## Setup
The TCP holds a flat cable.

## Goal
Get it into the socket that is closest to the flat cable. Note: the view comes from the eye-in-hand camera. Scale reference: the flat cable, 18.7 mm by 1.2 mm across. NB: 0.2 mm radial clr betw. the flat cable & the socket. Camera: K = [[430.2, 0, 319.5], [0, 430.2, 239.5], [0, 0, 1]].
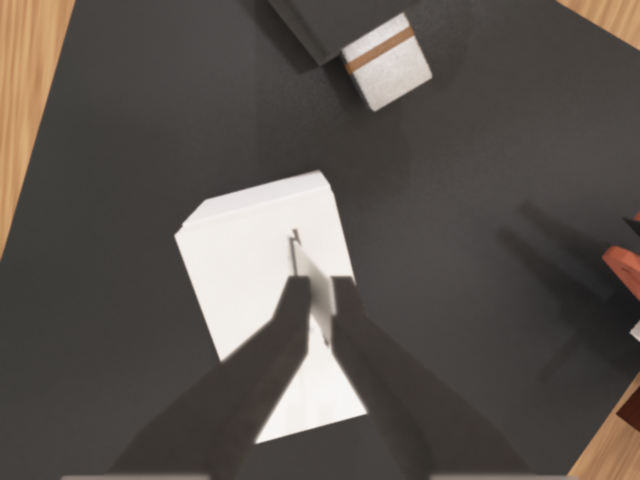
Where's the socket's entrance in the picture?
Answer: (301, 255)
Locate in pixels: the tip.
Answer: (292, 261)
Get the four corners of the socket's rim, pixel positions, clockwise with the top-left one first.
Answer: (292, 229), (296, 228), (311, 280), (306, 281)
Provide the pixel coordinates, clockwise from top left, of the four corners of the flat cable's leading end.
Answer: (286, 234), (290, 234), (297, 287), (294, 287)
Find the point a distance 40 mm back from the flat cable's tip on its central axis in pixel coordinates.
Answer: (322, 303)
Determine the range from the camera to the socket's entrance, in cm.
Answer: 14.7 cm
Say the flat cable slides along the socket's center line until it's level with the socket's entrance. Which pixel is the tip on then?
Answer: (292, 259)
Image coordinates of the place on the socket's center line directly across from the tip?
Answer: (302, 257)
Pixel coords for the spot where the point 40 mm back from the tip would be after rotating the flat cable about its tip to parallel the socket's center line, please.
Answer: (295, 313)
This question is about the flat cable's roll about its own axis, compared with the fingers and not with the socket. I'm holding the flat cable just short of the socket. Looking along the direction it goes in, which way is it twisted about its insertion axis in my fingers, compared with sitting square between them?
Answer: Counterclockwise
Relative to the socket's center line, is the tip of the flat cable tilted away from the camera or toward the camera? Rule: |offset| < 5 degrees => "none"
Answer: none
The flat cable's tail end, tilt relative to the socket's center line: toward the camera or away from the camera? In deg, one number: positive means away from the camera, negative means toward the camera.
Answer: -3
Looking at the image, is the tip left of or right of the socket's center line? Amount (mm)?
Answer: left, 3.4 mm
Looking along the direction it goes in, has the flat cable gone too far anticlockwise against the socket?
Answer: No
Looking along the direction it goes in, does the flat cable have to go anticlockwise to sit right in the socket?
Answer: Yes
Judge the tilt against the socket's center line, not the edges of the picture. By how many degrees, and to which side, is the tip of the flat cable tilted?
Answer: 10° to the left
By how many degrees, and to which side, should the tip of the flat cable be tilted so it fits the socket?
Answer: 10° to the right
